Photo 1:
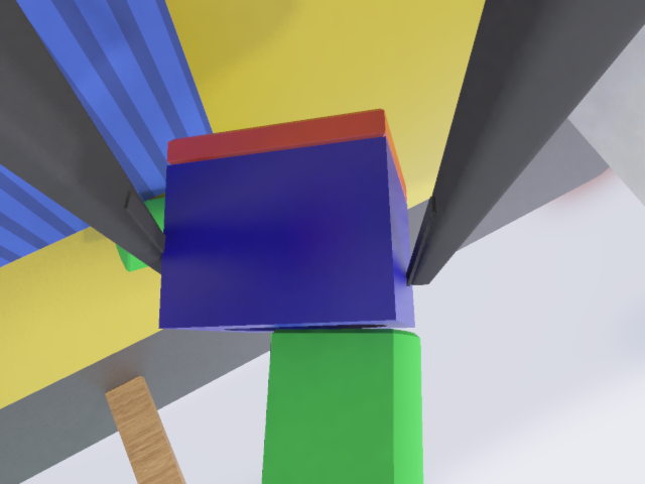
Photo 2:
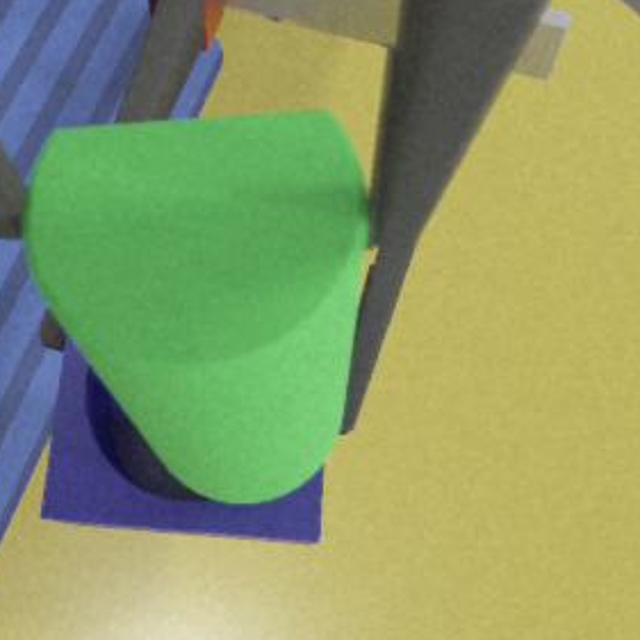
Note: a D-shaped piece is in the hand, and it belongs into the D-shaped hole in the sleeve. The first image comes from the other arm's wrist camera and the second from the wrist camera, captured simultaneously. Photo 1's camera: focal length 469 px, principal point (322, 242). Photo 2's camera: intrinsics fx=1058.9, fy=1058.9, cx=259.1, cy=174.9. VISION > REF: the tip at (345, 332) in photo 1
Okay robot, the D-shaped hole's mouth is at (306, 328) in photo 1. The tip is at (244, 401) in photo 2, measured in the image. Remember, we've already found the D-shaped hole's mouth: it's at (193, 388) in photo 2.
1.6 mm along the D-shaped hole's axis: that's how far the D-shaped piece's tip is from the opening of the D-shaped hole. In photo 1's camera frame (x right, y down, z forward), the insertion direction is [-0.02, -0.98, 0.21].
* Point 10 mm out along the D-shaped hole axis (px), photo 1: (306, 365)
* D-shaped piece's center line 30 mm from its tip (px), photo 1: (342, 450)
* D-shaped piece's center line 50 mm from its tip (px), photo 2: (226, 332)
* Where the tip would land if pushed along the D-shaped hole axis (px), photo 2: (244, 402)
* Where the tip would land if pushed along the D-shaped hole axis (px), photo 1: (345, 327)

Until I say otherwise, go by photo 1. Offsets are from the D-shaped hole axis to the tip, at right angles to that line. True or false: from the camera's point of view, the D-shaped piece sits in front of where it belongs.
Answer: True

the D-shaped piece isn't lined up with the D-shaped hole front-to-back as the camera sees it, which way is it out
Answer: forward, toward the camera

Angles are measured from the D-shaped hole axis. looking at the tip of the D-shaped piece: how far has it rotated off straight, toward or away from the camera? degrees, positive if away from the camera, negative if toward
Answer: +4°

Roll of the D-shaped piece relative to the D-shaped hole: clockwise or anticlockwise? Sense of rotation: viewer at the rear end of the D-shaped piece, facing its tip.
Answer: Anticlockwise

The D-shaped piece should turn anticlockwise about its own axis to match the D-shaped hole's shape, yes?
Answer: No

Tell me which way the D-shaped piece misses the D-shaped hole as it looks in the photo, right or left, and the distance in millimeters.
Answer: Right, 11 millimeters

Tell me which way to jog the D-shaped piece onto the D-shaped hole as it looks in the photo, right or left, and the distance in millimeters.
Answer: Left, 11 millimeters

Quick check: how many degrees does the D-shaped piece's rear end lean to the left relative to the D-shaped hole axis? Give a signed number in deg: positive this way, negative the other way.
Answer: 4

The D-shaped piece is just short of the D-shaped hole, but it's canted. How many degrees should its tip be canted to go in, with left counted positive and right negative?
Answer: +4°

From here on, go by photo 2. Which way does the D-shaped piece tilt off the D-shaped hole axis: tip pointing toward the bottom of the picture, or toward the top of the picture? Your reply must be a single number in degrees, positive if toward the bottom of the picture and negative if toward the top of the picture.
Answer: 5

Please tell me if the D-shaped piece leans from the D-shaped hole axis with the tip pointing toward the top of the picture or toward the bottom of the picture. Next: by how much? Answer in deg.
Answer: Down, 5 degrees

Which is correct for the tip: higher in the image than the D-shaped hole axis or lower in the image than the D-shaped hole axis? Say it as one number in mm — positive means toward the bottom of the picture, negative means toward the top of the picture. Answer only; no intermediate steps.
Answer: 3

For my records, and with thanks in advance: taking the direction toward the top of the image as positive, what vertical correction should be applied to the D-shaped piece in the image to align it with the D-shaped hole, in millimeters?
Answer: +3 mm
